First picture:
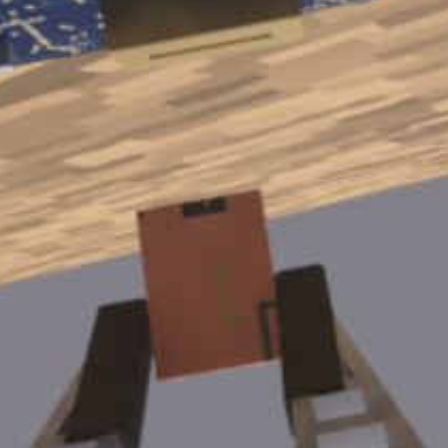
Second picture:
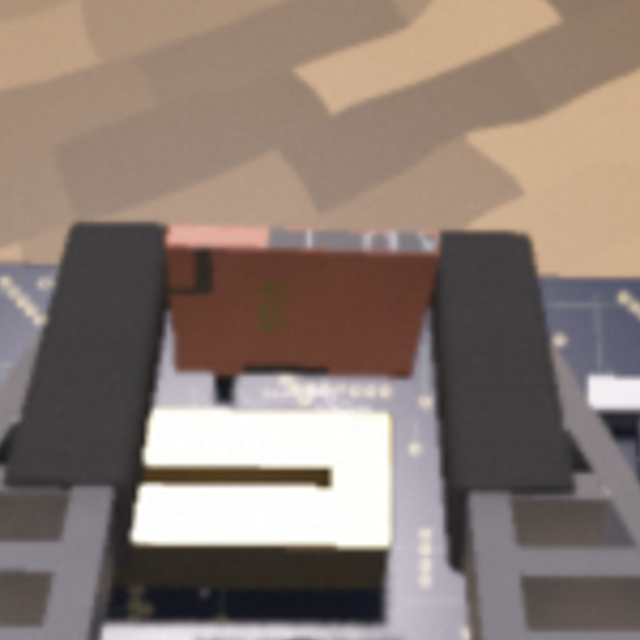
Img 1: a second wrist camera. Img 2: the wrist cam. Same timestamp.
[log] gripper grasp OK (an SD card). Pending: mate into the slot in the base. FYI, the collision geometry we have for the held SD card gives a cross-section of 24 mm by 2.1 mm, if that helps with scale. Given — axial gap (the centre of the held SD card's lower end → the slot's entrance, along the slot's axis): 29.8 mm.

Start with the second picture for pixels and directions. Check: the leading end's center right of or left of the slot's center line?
Right
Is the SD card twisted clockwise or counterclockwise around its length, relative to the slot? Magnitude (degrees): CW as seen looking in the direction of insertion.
0°
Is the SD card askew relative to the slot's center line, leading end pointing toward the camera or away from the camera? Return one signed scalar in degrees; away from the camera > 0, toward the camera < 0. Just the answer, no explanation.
+5
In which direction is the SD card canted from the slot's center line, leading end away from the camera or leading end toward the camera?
Away
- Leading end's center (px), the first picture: (198, 200)
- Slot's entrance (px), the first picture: (210, 46)
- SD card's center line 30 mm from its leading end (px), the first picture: (221, 359)
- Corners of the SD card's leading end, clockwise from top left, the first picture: (135, 210), (259, 188), (260, 190), (138, 212)
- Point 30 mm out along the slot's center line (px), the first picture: (236, 194)
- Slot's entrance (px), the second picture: (224, 475)
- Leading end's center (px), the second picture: (294, 367)
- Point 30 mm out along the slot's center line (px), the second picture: (222, 361)
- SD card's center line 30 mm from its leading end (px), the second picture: (303, 248)
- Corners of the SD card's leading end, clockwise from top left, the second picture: (175, 354), (411, 360), (411, 379), (174, 374)
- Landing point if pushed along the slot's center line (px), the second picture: (288, 480)
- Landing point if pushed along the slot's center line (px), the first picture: (174, 52)
